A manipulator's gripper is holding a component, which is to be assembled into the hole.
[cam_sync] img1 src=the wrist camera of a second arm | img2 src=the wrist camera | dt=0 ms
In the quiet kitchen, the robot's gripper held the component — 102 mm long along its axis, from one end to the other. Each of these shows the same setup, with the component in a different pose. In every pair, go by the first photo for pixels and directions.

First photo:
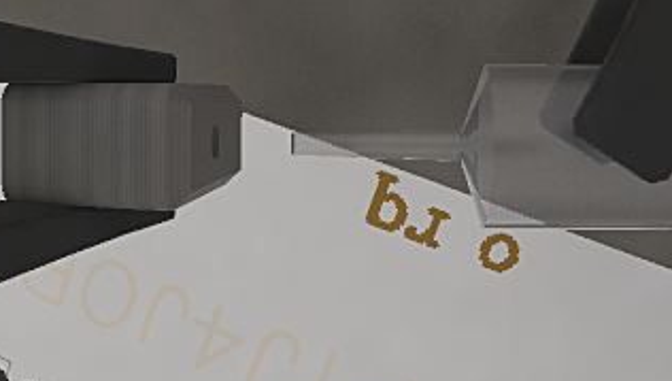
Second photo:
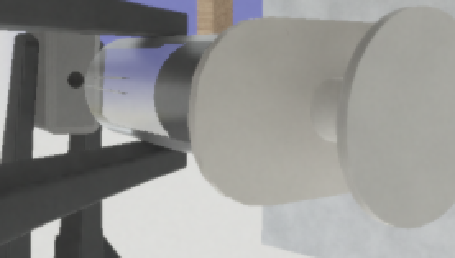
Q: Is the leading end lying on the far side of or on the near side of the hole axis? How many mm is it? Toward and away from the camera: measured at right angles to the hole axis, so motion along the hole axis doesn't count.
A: 0.0 mm

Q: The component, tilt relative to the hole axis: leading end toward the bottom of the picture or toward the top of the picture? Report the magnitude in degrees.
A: 0°
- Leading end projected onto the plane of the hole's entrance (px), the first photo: (215, 141)
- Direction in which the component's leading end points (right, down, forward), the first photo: [-0.96, -0.01, 0.29]

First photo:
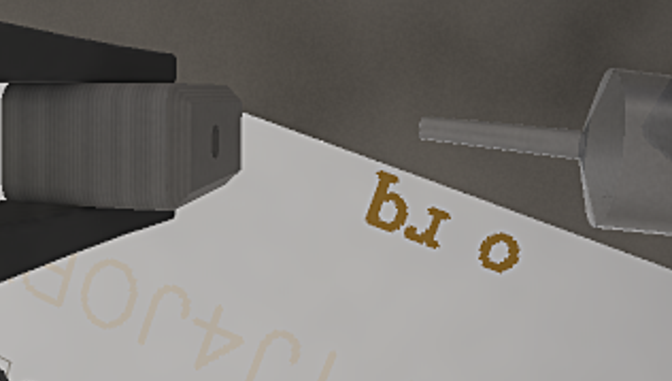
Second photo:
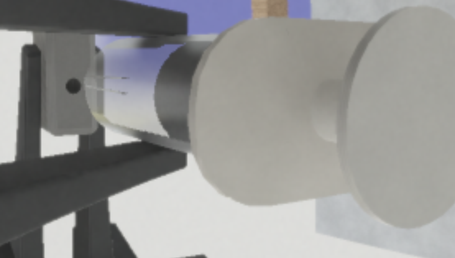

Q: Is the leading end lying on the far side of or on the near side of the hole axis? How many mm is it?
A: 2.4 mm to the far side

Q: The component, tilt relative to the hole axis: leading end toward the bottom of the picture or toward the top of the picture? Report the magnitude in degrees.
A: 6° up
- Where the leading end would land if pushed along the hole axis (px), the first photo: (220, 124)
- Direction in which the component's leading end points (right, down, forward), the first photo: [-0.95, -0.11, 0.29]

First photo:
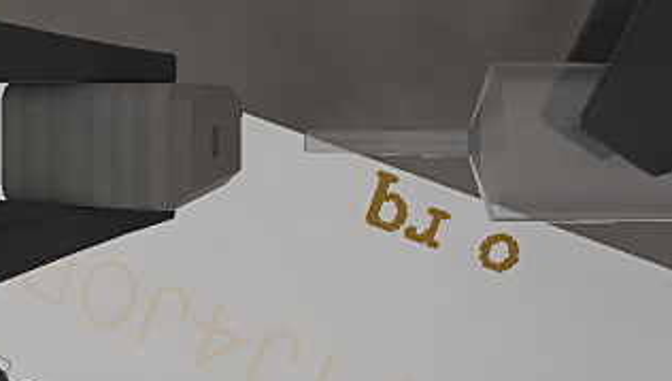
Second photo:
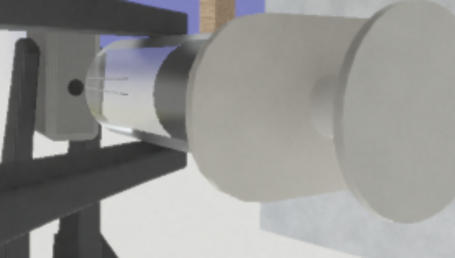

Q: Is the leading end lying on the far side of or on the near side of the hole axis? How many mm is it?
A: 2.1 mm to the far side

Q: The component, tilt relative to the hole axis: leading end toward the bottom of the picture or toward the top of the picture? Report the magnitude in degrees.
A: 0°
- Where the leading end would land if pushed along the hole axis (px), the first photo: (219, 139)
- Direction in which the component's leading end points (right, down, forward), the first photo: [-0.97, 0.00, 0.25]
